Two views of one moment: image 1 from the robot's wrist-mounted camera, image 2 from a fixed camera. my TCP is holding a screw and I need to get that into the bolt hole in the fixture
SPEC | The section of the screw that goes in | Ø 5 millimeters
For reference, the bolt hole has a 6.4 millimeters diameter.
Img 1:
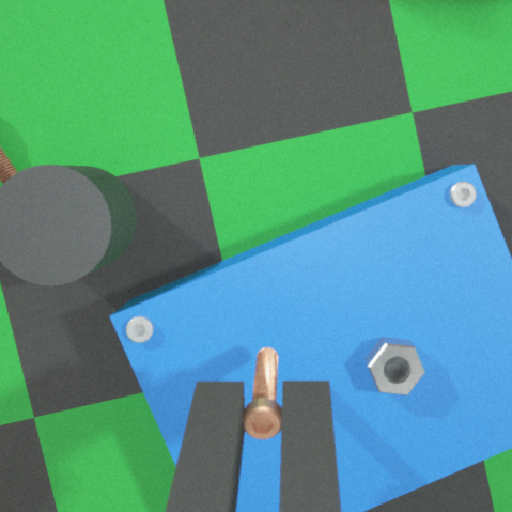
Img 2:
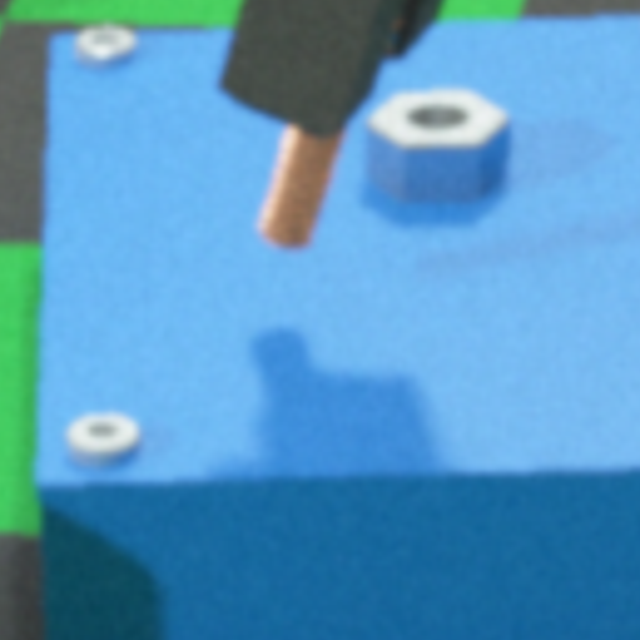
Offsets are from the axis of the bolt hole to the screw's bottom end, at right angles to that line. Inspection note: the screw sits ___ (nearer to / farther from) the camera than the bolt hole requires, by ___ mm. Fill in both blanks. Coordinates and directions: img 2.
Nearer to, 26.9 mm

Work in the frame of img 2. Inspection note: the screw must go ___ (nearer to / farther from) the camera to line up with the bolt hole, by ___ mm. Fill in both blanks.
Farther from, 26.9 mm

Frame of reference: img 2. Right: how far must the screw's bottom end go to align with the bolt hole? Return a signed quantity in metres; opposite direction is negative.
+0.0138

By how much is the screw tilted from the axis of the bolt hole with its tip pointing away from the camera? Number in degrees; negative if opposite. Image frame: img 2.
+6.2

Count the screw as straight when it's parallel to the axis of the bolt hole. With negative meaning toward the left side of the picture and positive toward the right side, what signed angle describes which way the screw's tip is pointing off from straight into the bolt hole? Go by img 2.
-15.3°

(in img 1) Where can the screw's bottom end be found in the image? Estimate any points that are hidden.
(267, 356)

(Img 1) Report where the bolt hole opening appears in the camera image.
(397, 370)

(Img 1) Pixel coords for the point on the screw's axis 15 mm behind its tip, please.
(264, 397)

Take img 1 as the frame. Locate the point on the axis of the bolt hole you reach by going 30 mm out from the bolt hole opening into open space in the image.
(425, 421)

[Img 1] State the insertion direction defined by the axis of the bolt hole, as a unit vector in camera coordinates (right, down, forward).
[-0.05, -0.05, 1.00]

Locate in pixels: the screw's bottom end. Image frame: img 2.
(285, 236)

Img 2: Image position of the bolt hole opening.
(437, 116)

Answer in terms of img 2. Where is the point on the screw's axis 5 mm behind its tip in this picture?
(299, 189)

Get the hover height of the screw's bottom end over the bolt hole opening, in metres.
0.0008

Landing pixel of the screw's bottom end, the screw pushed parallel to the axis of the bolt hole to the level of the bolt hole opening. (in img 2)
(285, 244)

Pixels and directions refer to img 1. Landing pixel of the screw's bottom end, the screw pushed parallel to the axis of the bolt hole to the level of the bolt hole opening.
(267, 355)
